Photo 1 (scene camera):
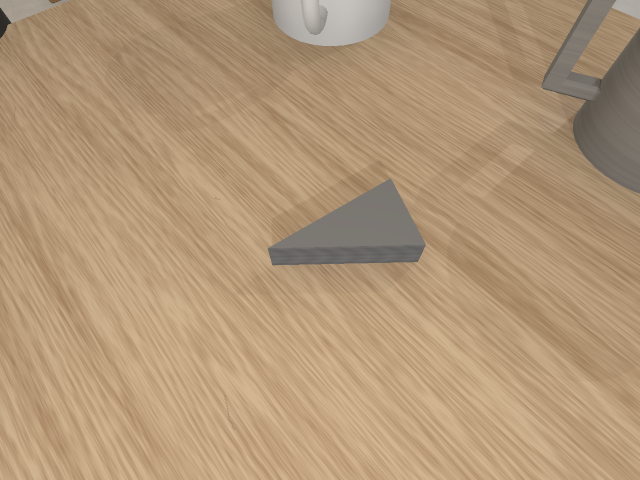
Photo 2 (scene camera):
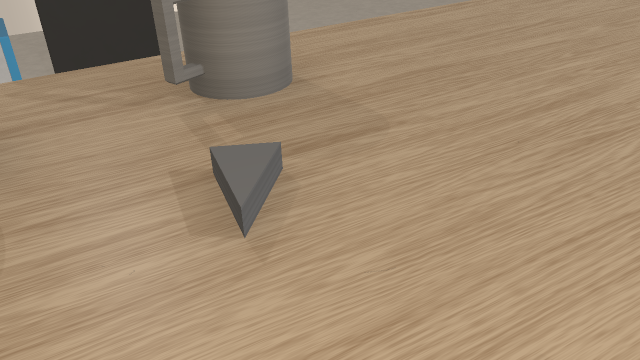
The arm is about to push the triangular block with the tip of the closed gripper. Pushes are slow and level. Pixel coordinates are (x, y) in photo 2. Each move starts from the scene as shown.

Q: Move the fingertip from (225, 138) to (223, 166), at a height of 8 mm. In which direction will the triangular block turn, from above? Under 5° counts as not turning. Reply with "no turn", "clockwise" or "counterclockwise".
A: counterclockwise

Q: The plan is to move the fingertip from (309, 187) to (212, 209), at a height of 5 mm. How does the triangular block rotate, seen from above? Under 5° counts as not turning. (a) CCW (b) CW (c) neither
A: b

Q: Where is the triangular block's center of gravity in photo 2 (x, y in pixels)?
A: (245, 176)
